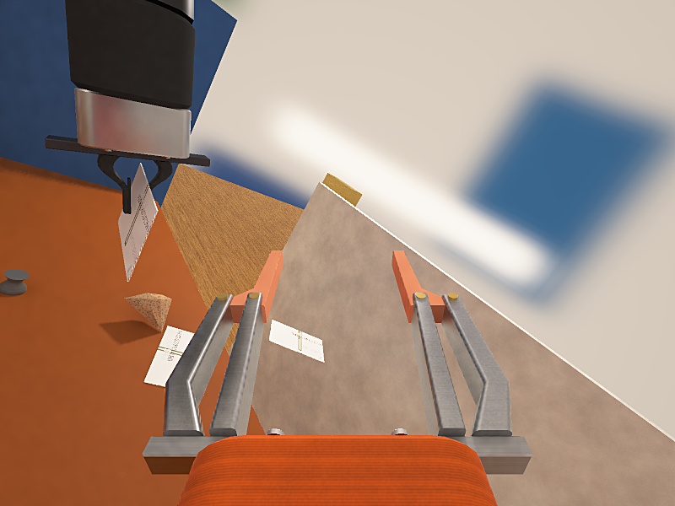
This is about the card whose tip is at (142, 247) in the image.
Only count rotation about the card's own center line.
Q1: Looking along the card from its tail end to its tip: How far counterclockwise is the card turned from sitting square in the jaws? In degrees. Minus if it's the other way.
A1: +16.8

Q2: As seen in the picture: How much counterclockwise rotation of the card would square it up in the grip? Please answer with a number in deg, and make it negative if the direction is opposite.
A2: +16.8

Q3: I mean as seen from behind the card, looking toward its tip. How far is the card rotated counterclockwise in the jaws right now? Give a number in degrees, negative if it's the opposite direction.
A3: +16.8

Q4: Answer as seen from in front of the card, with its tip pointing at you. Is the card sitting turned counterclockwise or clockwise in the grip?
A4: clockwise
